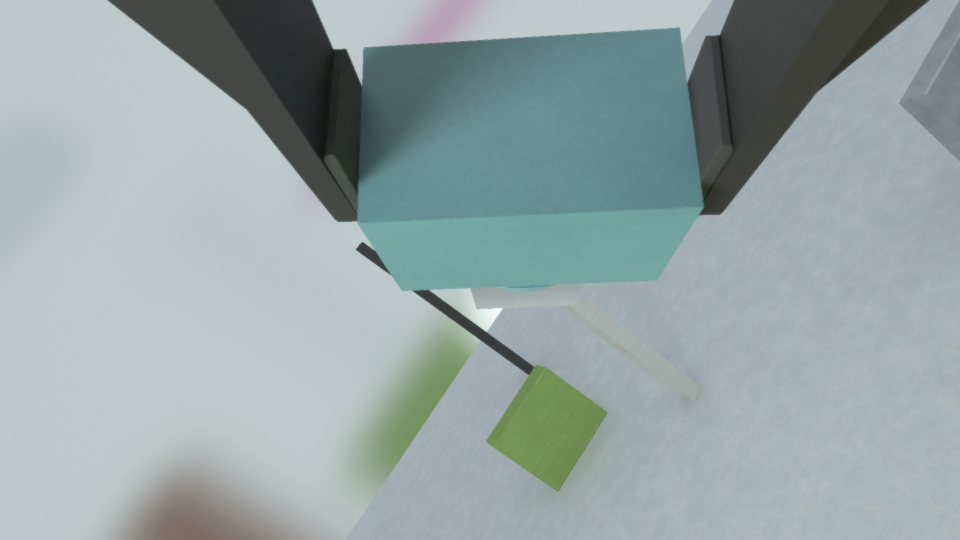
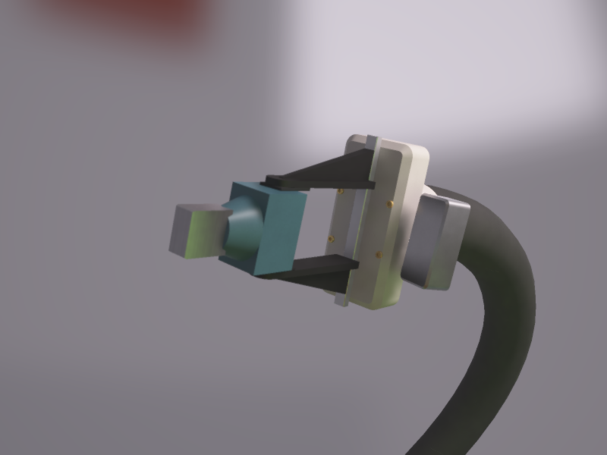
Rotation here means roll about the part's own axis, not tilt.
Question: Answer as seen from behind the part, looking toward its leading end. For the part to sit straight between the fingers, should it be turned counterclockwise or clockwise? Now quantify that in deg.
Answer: Clockwise, 2°
